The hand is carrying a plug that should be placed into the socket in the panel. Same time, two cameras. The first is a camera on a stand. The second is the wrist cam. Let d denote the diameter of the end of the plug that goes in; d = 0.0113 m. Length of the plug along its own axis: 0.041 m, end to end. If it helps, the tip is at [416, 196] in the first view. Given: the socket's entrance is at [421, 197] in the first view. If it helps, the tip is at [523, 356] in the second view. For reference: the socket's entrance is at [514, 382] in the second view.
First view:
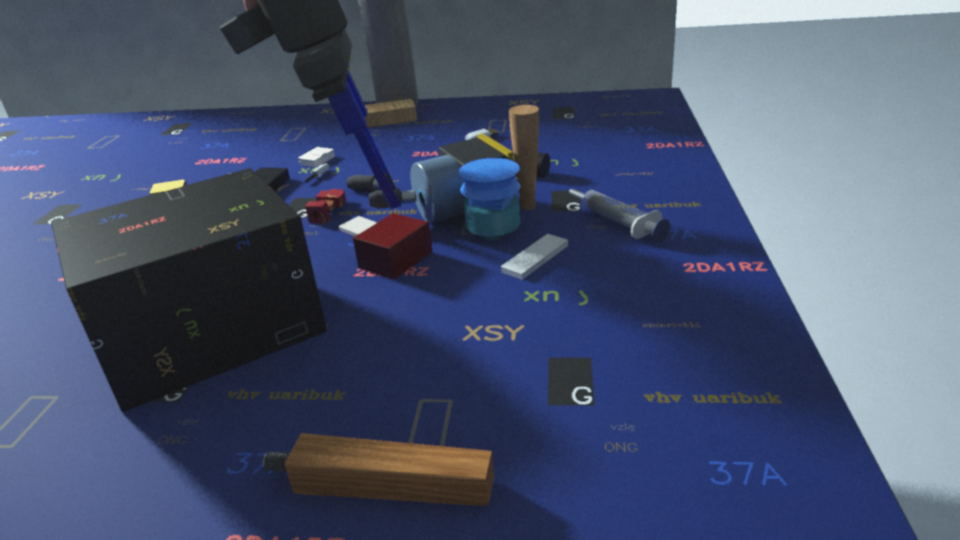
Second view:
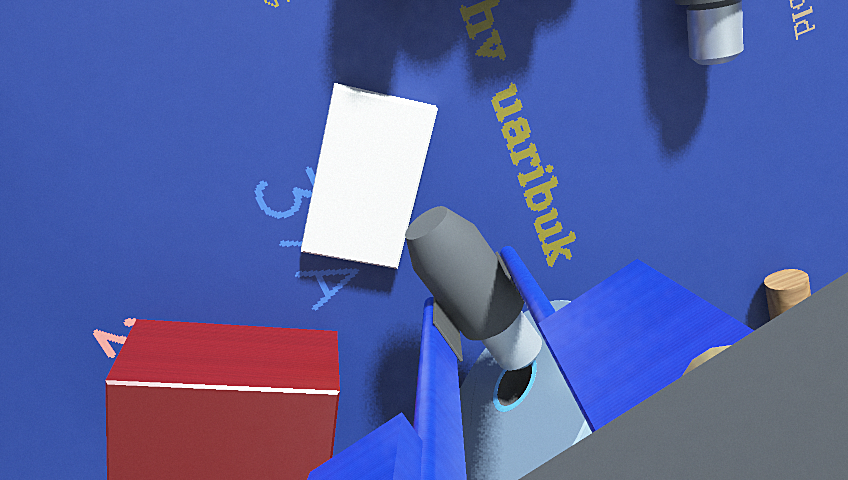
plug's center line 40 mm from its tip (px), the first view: [370, 200]
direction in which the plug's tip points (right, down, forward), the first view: [0.99, -0.10, 0.09]
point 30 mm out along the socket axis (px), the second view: [411, 319]
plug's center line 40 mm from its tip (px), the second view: [428, 226]
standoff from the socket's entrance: 2.6 mm
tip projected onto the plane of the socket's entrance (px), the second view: [531, 361]
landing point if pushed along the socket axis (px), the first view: [419, 195]
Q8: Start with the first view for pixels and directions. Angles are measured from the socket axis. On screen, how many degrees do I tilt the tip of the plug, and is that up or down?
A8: 10°, up
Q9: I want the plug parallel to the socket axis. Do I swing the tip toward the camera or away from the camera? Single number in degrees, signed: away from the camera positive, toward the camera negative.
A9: 17
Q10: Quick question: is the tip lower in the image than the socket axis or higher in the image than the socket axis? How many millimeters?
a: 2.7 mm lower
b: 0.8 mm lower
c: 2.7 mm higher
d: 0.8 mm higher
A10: c
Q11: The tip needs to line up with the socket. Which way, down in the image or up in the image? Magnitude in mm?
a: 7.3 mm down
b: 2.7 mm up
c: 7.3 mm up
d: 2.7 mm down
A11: d
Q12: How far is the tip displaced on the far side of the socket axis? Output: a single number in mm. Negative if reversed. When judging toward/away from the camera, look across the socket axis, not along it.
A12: 5.9
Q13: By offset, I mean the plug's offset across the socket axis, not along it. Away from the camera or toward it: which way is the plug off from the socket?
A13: away
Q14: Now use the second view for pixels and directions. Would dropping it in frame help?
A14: Yes
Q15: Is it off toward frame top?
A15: Yes
